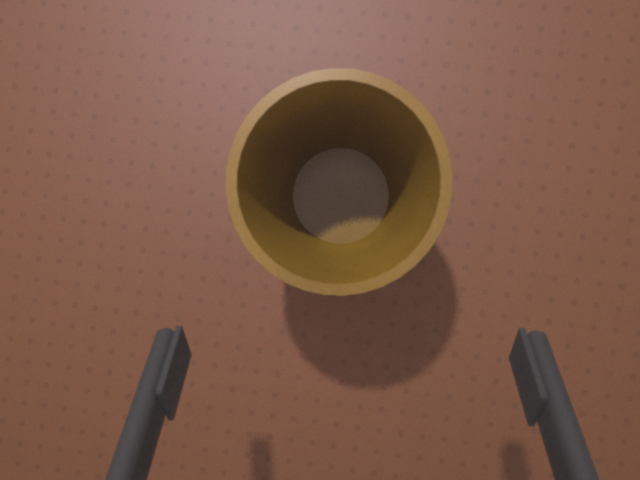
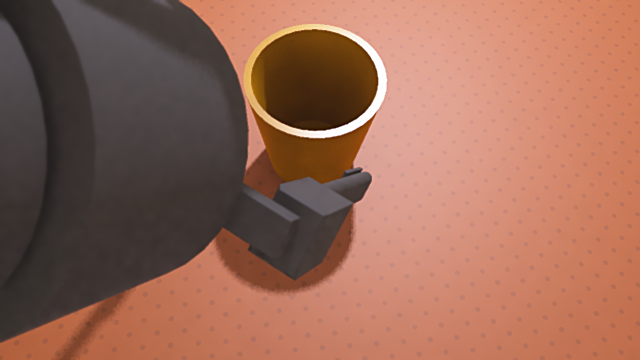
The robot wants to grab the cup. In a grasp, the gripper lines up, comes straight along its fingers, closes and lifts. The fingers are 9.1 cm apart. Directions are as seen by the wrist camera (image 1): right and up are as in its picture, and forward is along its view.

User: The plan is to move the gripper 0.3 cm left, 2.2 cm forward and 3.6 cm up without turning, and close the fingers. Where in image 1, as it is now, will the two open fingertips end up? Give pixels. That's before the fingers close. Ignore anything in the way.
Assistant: [195, 218] and [476, 216]

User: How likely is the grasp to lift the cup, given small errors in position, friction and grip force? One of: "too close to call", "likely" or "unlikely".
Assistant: likely

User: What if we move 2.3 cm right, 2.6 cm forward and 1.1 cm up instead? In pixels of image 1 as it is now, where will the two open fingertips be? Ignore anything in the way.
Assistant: [277, 293] and [555, 294]

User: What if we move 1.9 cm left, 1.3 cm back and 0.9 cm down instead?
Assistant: [100, 384] and [454, 389]

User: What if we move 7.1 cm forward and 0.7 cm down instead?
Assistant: [230, 324] and [448, 326]
